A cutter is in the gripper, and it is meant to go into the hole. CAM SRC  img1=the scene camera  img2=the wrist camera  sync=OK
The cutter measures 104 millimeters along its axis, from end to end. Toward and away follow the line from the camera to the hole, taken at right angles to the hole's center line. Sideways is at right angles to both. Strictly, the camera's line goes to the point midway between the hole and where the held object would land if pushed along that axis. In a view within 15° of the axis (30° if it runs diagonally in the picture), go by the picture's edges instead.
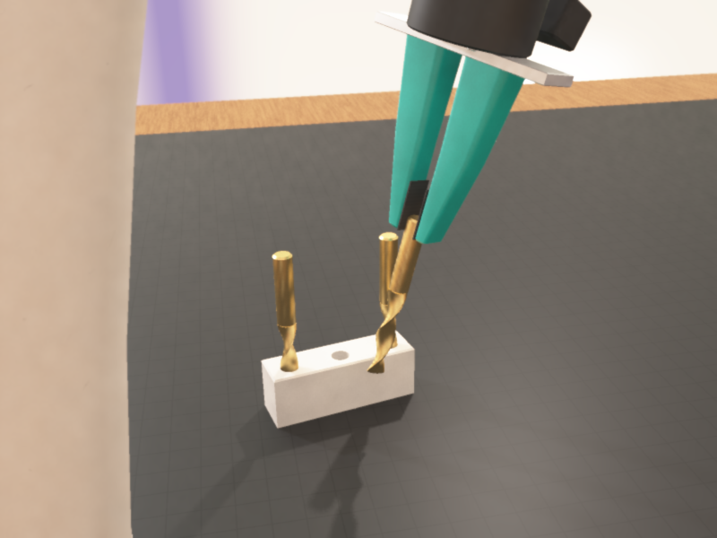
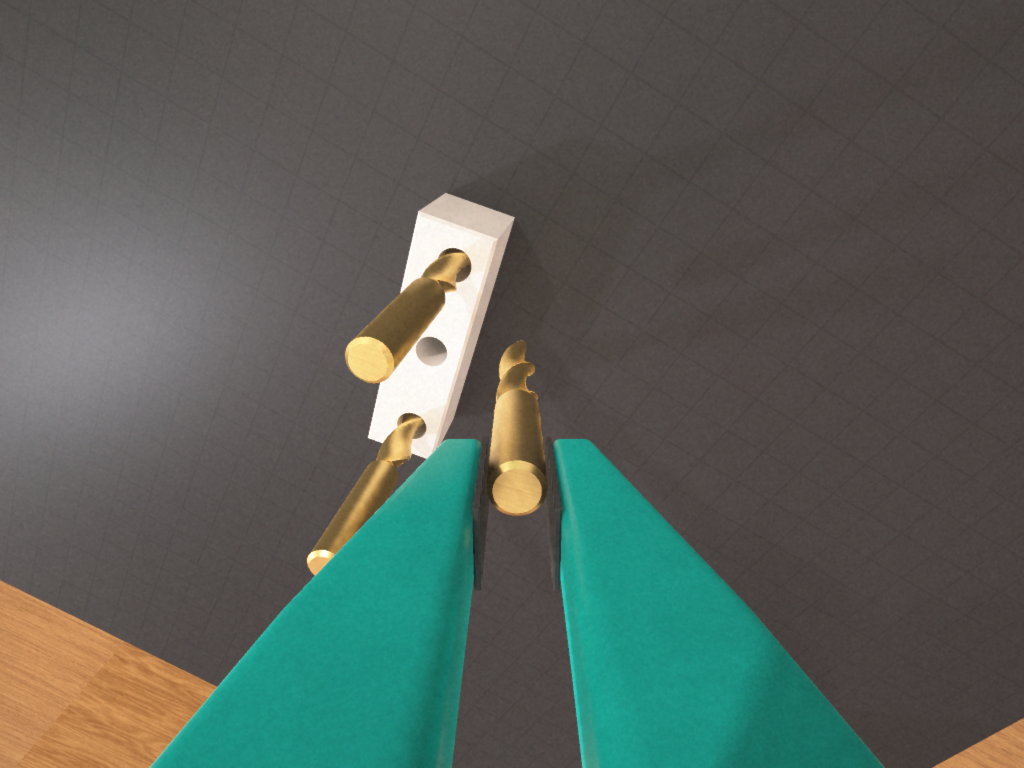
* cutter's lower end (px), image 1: (375, 371)
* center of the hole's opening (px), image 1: (340, 355)
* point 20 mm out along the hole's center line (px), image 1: (339, 328)
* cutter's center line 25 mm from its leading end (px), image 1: (385, 337)
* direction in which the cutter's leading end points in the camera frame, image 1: [-0.22, 0.88, 0.41]
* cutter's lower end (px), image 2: (517, 355)
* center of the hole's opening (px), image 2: (431, 351)
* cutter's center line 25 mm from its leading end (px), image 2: (517, 374)
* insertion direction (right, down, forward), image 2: [0.16, -0.45, 0.88]
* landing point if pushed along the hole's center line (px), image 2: (518, 352)
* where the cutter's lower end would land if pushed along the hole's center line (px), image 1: (375, 374)

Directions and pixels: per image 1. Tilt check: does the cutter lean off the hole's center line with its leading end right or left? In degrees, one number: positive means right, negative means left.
-14

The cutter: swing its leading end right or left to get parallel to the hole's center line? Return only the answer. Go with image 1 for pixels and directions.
right

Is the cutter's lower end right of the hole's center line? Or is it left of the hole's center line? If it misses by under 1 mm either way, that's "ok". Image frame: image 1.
right

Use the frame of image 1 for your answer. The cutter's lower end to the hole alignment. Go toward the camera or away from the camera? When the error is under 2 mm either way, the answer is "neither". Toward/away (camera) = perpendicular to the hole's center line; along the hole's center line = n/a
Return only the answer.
away
